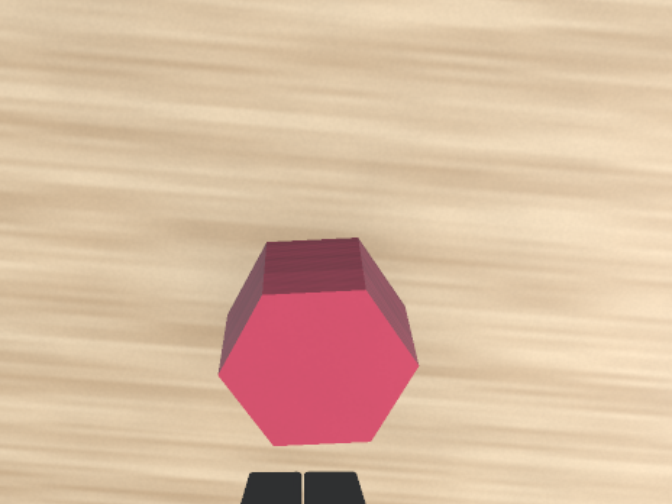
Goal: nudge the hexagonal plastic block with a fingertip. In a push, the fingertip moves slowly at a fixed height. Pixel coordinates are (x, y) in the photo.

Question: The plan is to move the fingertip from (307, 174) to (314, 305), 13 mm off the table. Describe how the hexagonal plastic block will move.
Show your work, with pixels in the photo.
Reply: In the photo, it goes mostly down.
The center of mass is at (317, 338).
The push's line passes through the center of mass.
Pushing down, through the center of mass, slides it with almost no turn.
Answer: It slides along with almost no turn.
